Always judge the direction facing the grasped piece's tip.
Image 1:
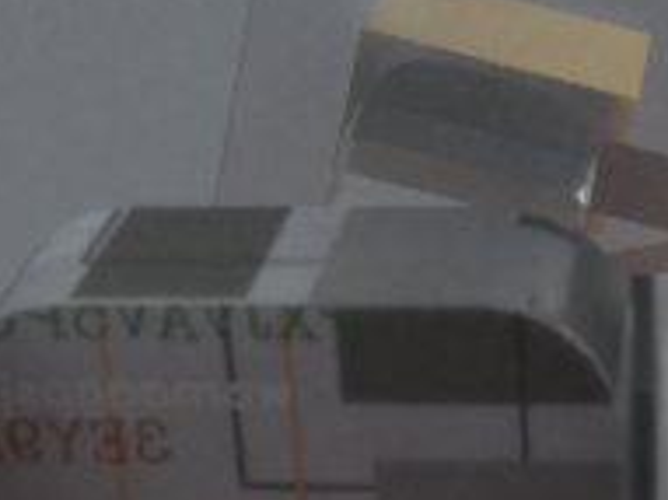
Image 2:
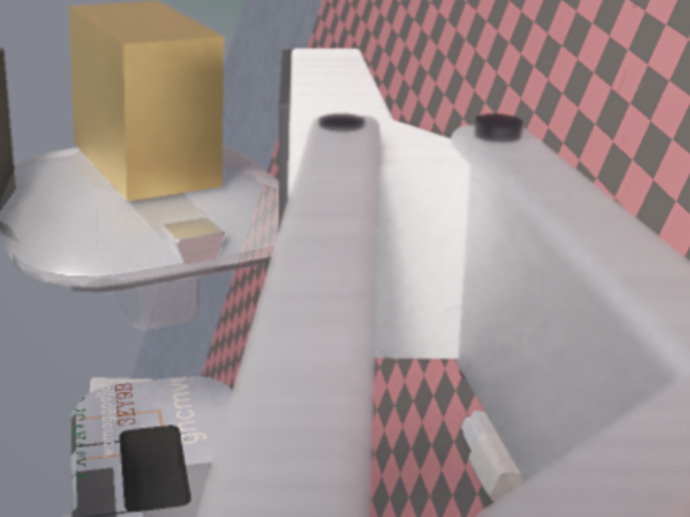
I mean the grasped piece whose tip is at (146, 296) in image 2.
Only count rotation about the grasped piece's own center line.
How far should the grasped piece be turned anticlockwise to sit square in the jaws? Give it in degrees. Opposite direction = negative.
27
